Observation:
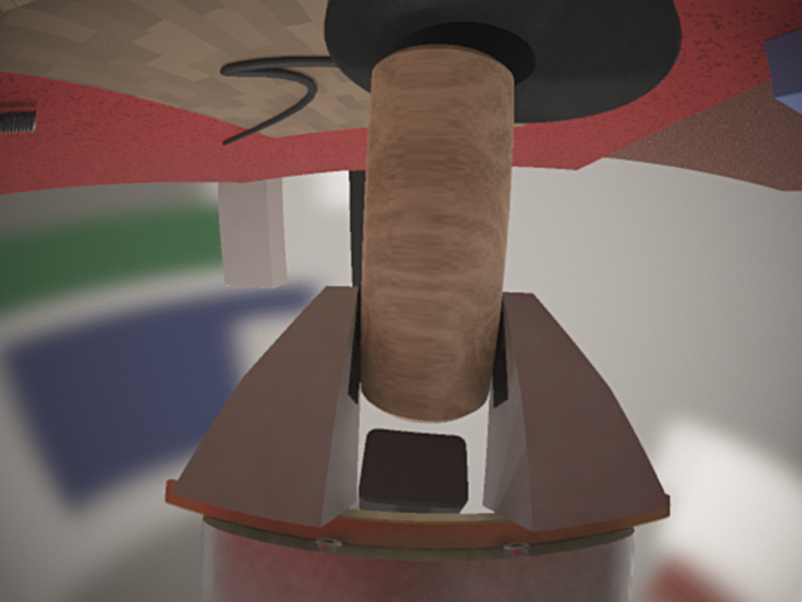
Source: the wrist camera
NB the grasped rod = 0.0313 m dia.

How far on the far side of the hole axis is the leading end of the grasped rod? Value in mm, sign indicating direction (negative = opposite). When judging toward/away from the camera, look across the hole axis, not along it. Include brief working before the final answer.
Tip at (443, 71), hole at (465, 63)
Gap along the axis ≈ 5.7 mm
Pushed straight in, it lands at (443, 51)
Its miss has a component of 11.5 px to the near side
Scale that way ≈ 2.18 px/mm
Offset = 11.5 / 2.18 = 5.3 mm
So: -5.3

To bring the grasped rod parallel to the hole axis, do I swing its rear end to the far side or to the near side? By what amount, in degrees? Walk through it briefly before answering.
If it were straight, the grasped rod would be seen about 59° from end-on
It's seen about 66° from end-on
Its rear end leans 66 - 59 = 7° to the far side, so its tip points to the near side
So: near side, 7°

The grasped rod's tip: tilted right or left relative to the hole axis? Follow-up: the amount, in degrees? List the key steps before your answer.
Tip at (443, 71)
50 mm back along its center line: (432, 289)
If it were straight, that would be at (438, 294)
The difference has a component of 7.8 px left
At about 4.65 px/mm, that's 7.8 / 4.65 = 1.7 mm
Its rear end leans asin(1.7 / 50) = 2° that way, so its tip points right
So: right, 2°
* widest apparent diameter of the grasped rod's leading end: 122 px
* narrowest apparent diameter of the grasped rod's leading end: 46 px
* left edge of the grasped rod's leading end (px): (383, 71)
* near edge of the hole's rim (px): (466, 21)
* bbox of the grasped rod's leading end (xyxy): [382, 44, 503, 91]
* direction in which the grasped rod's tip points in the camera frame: [0.05, -0.97, -0.23]
